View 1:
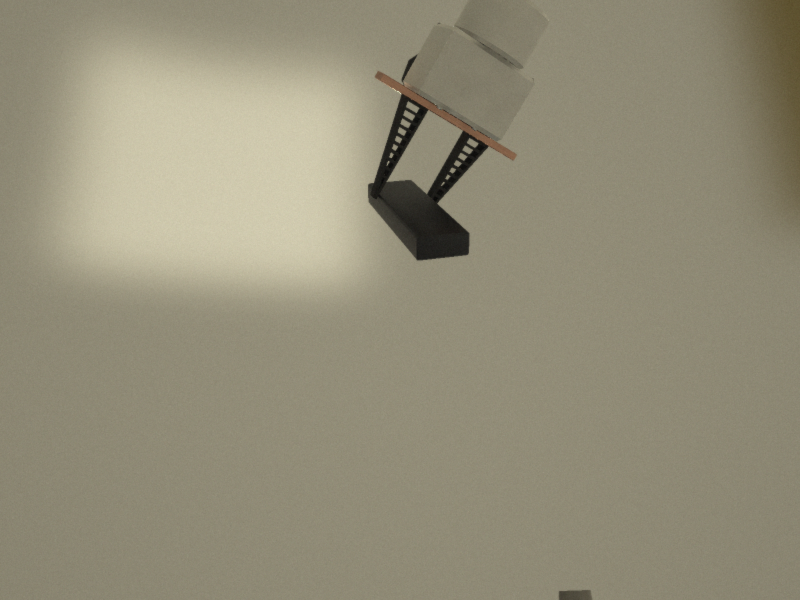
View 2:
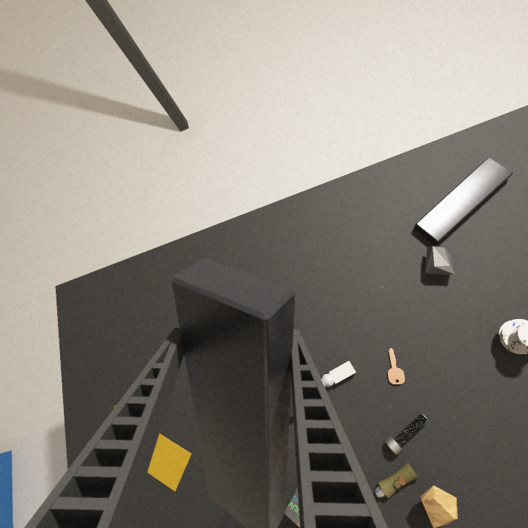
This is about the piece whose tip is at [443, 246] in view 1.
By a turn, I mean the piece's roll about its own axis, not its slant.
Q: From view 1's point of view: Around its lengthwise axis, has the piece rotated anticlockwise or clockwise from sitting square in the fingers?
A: Anticlockwise
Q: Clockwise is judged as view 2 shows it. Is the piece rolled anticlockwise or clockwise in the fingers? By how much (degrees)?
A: Clockwise, 32°
